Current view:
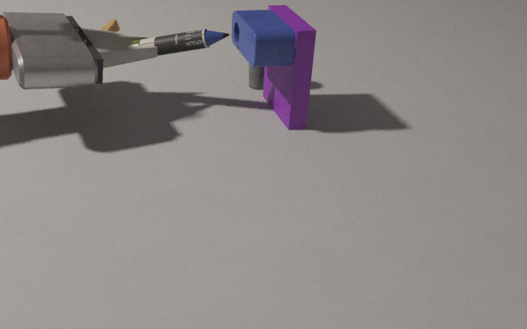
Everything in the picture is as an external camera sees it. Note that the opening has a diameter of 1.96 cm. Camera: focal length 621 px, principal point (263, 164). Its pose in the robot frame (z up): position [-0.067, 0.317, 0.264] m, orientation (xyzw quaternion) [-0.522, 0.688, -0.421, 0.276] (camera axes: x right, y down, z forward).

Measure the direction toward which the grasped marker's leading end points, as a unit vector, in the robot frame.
[-0.44, -0.85, 0.27]
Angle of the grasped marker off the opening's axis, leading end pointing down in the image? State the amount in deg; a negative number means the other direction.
-7
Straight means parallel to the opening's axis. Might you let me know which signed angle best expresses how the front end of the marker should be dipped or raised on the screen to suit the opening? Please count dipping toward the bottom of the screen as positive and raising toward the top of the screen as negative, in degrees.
+7°
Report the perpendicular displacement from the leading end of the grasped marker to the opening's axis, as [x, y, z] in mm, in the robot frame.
[7.1, 0.0, -0.6]
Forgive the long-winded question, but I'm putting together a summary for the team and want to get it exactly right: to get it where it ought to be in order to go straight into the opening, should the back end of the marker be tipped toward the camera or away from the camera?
Toward
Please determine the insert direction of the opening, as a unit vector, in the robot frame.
[0.00, -1.00, 0.00]
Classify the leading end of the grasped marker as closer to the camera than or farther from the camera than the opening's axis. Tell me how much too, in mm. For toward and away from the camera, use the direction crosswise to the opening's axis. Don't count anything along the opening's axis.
Unclear from this view: somewhere between 20.0 mm closer and 4.0 mm closer. I'd look again from closer, or from another side.
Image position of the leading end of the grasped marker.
(229, 34)
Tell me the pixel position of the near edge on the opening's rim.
(239, 32)
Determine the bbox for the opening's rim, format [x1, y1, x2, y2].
[233, 22, 239, 42]
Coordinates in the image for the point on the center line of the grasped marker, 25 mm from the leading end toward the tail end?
(204, 38)
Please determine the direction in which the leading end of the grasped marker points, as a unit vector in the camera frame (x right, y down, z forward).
[0.96, -0.11, -0.25]
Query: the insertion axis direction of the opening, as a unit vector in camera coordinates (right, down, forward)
[0.95, -0.10, 0.29]
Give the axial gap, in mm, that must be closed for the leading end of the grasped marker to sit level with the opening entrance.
9.3 mm
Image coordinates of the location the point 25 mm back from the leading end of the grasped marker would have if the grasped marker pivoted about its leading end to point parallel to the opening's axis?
(203, 35)
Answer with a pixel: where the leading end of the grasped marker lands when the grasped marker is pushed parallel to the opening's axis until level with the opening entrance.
(238, 34)
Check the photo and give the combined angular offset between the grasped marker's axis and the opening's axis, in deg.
31
